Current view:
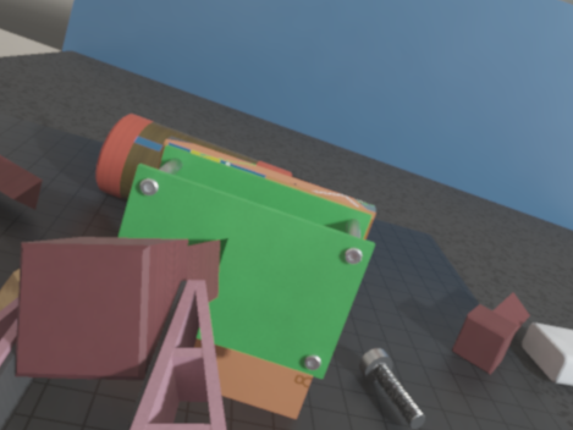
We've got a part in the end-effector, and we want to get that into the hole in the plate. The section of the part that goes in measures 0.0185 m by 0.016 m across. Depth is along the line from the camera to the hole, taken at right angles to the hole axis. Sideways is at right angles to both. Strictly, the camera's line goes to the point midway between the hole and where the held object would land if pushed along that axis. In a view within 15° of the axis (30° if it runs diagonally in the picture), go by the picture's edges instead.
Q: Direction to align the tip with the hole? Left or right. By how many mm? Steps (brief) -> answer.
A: Tip at (202, 267), hole at (202, 259)
Gap along the axis ≈ 3.8 mm
Pushed straight in, it lands at (205, 263)
Its miss has a component of 4.3 px right
Scale that way ≈ 3.03 px/mm
Offset = 4.3 / 3.03 = 1.4 mm
=> 1.4 mm left
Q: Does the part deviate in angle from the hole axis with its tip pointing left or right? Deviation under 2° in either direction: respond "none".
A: Right
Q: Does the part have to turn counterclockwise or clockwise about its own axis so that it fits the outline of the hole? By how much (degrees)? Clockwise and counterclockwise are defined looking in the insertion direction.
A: 19° clockwise
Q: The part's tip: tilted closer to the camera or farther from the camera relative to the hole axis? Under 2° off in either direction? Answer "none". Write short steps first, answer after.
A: Tip at (202, 267)
50 mm back along its center line: (148, 287)
If it were straight, that would be at (154, 349)
The difference has a component of 45.8 px closer to the camera
At about 3.63 px/mm, that's 45.8 / 3.63 = 12.6 mm
Its tail end leans asin(12.6 / 50) = 15° that way, so its tip points farther from the camera
=> Farther
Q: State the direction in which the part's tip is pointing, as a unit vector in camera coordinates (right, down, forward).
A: [0.05, 0.07, 1.00]
